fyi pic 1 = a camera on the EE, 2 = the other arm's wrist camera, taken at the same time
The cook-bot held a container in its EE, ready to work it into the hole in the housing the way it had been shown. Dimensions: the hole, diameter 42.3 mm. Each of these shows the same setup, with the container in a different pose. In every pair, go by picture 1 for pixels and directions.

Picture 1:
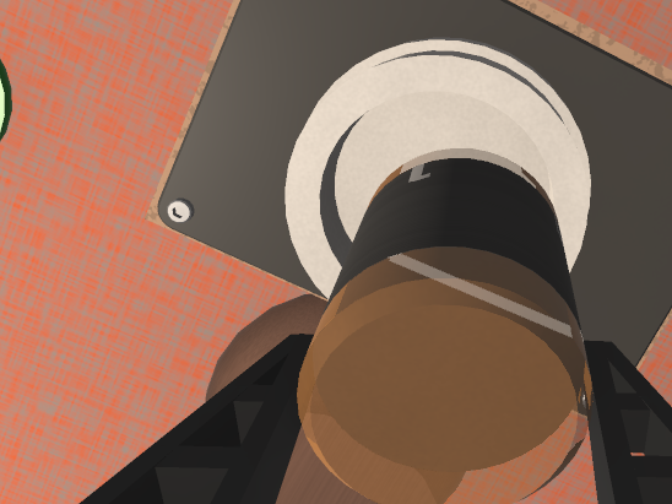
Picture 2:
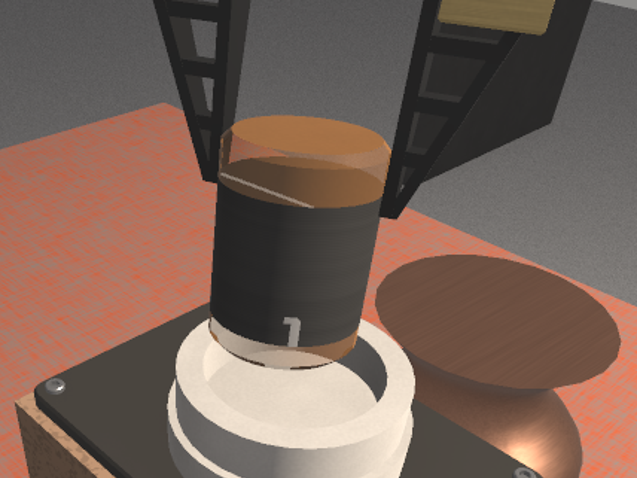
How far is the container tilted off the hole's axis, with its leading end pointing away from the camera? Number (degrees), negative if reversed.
-7

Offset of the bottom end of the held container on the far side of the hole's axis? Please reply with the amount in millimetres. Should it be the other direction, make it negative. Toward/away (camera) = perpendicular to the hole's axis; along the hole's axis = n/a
+2.3
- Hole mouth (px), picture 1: (437, 207)
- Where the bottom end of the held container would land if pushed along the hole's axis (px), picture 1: (463, 226)

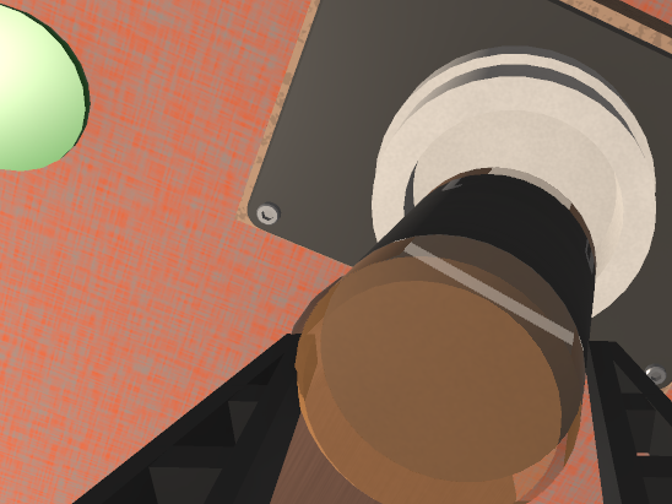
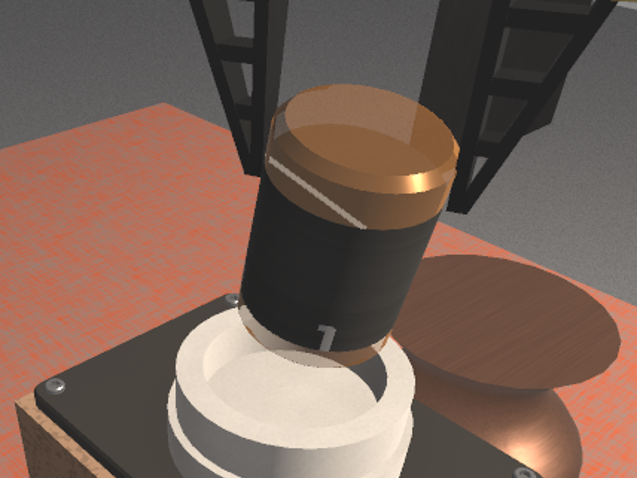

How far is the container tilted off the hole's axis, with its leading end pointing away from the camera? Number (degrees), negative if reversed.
+5

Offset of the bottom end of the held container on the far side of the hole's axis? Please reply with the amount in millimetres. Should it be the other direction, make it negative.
+2.7
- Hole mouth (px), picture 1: (513, 216)
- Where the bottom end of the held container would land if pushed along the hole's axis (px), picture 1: (502, 228)

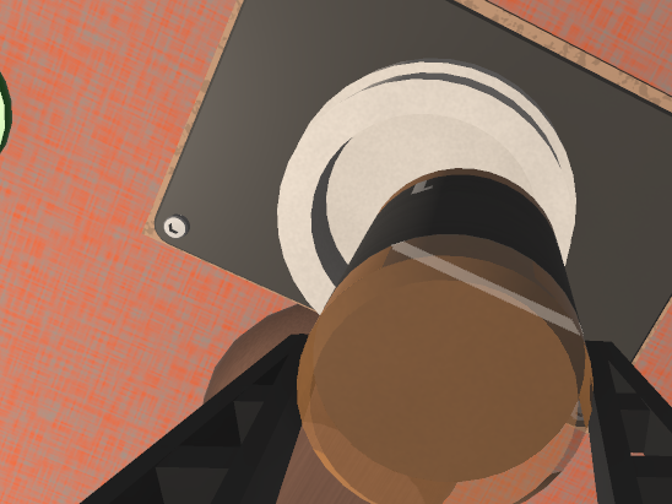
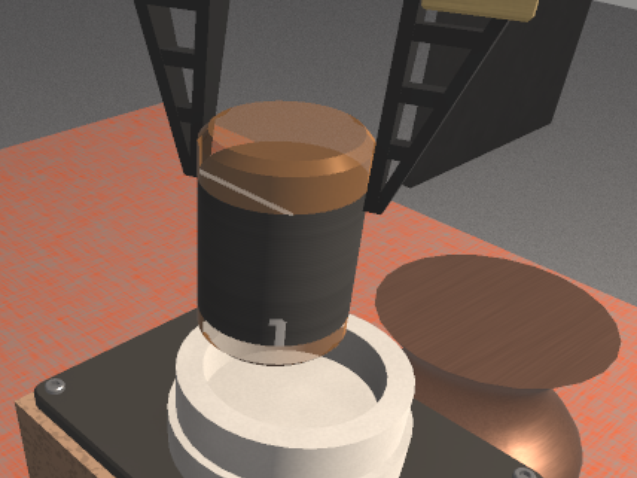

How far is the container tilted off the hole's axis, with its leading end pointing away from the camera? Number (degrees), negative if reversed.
+1

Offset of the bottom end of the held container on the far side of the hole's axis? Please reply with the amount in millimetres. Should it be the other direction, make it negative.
+1.7
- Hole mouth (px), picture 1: (425, 226)
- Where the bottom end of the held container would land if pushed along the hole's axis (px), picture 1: (465, 244)
